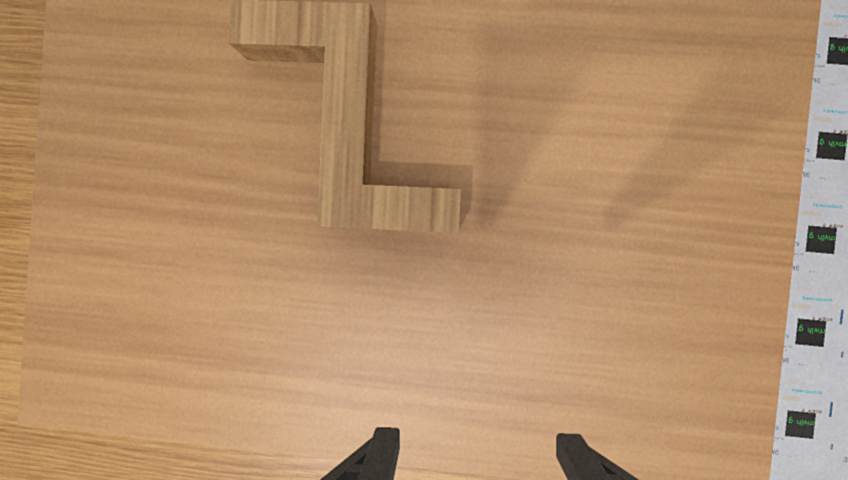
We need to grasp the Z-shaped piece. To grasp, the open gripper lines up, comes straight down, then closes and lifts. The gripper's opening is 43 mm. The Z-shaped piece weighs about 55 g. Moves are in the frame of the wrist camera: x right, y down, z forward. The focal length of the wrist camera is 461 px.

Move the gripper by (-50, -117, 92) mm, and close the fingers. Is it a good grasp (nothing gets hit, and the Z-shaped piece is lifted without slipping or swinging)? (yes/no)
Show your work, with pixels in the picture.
Open fingertips: (305, 111) and (395, 112)
Their height above the table: 19 mm
Way in: clear.
The fingers overlap it by 3 mm from their tips.
Width at the pads: 20 mm
Once gripped, the pads press on it head-on.
Weight: about 55 g
Center of mass: (348, 121), 3 mm horizontally from the middle of where it's gripped
The pads can hold that.
Answer: yes

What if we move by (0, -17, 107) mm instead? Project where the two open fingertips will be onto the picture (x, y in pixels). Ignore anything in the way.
(410, 315) and (495, 317)

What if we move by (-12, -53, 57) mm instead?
(377, 248) and (484, 250)
